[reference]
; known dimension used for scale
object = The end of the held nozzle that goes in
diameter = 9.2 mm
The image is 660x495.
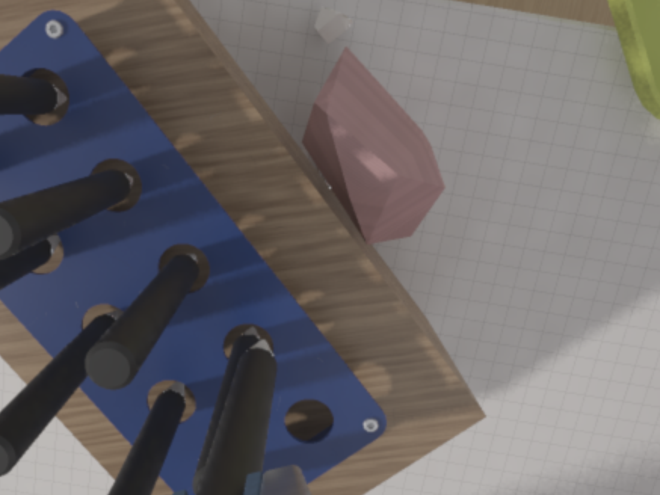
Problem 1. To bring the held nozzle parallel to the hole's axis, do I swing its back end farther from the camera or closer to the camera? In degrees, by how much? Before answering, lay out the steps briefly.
If it were straight, the held nozzle would be seen about 21° from end-on
It's seen about 19° from end-on
Its back end leans 21 - 19 = 2° closer to the camera, so its tip points farther from the camera
=> 2 degrees farther

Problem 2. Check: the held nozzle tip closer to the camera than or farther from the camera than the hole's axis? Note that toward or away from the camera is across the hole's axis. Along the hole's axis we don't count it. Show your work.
Tip at (263, 342), hole at (309, 421)
Gap along the axis ≈ 19.9 mm
Pushed straight in, it lands at (267, 319)
Its miss has a component of 99.6 px closer to the camera
Scale that way ≈ 3.0 px/mm
Offset = 99.6 / 3.0 = 33.2 mm
=> closer
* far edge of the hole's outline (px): (307, 443)
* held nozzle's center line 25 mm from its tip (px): (255, 378)
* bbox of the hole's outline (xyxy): [284, 398, 333, 443]
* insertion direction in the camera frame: [0.04, -0.26, 0.97]
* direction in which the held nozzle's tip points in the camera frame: [0.05, -0.22, 0.97]
